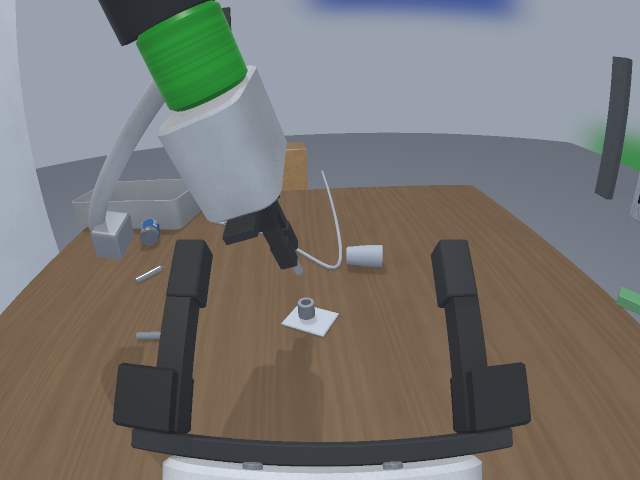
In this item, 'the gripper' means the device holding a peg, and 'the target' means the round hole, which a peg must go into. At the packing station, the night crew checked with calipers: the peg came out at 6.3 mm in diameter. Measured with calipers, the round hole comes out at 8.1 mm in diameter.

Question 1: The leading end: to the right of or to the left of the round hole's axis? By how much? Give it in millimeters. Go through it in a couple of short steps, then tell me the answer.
Leading end at [300, 274], round hole at [305, 302]
Gap along the axis ≈ 26.2 mm
Pushed straight in, it lands at [302, 302]
Its miss has a component of 3.3 px to the left
Scale that way ≈ 1.24 px/mm
Offset = 3.3 / 1.24 = 2.7 mm
Answer: Left, 2.7 mm

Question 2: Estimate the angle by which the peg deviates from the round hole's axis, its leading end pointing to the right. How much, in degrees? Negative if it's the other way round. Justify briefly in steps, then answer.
Leading end at [300, 274]
10 mm back along its center line: [296, 265]
If it were straight, that would be at [300, 263]
The difference has a component of 3.9 px to the left
At about 1.32 px/mm, that's 3.9 / 1.32 = 3.0 mm
Its back end leans asin(3.0 / 10) = 17° that way, so its leading end points to the right
Answer: +17
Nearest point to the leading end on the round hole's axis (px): [304, 274]
